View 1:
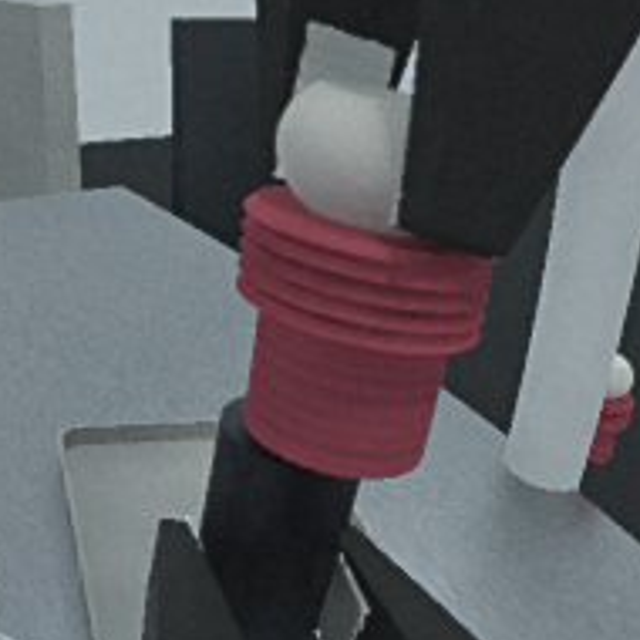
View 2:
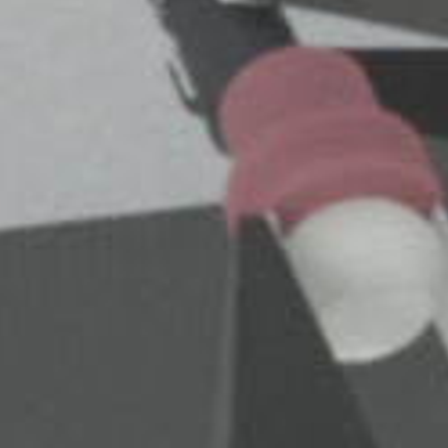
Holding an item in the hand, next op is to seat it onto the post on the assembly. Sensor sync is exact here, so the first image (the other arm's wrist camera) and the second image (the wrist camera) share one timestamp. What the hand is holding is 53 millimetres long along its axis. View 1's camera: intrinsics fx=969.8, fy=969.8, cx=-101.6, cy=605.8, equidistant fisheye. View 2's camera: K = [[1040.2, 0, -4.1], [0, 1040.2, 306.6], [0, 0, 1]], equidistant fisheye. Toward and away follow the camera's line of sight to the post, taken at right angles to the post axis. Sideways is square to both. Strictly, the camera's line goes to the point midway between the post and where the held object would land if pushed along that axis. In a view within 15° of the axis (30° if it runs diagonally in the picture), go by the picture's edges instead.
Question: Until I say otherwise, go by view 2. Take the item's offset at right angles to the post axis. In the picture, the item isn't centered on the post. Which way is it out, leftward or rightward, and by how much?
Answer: Rightward, 6 mm

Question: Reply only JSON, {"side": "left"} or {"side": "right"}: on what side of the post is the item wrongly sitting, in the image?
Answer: {"side": "right"}

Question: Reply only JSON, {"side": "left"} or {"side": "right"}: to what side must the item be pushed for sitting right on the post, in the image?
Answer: {"side": "left"}

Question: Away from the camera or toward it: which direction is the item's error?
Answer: Toward the camera.

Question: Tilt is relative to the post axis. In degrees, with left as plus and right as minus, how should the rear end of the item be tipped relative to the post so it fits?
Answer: -2°
